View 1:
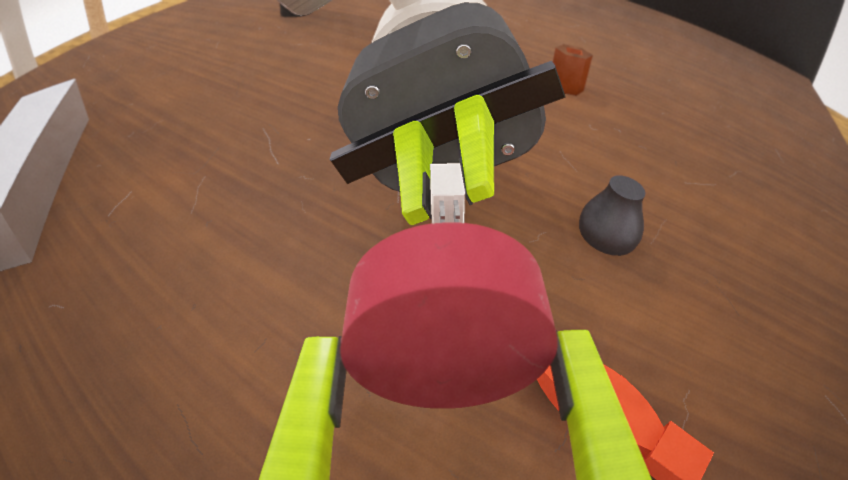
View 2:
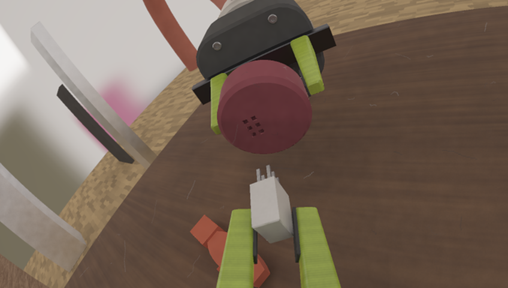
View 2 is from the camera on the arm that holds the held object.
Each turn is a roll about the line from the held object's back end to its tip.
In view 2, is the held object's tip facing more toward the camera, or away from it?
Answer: Away
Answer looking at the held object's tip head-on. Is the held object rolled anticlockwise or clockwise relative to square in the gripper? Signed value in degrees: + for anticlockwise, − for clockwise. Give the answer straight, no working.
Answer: -24.7
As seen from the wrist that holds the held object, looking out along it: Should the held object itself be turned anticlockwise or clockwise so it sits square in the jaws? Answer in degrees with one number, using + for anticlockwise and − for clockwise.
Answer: -24.7
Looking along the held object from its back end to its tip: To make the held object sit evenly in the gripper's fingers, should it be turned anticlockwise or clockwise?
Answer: Clockwise
